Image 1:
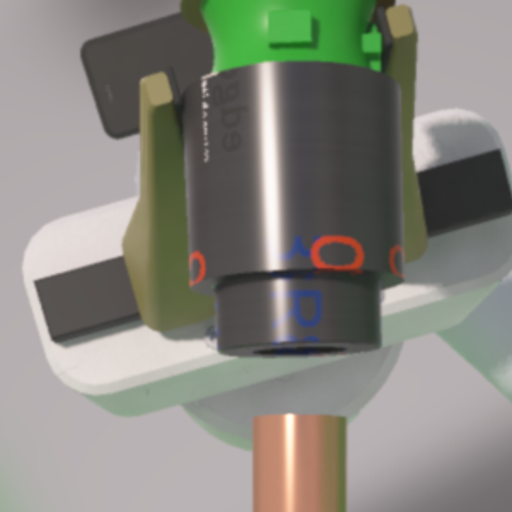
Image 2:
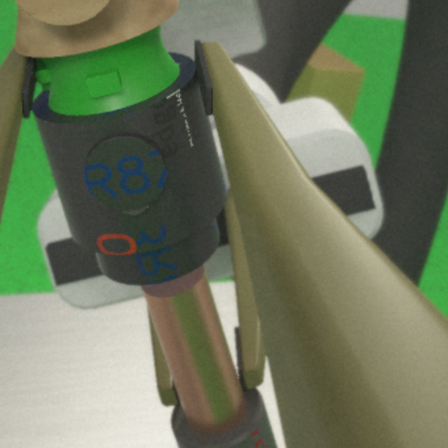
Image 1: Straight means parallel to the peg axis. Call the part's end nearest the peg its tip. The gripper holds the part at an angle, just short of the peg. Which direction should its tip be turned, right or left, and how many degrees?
Left, 2.0 degrees
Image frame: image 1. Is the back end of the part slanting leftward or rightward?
It slants leftward.
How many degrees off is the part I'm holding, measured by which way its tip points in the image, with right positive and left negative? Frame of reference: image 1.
2.0°
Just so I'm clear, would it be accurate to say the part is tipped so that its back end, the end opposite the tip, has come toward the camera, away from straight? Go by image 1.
Yes
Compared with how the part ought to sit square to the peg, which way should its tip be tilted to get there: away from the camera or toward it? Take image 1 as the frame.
Toward it
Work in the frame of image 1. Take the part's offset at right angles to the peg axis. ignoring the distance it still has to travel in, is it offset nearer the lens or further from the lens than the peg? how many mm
further from the lens, 4.5 mm
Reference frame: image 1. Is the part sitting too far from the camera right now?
Yes
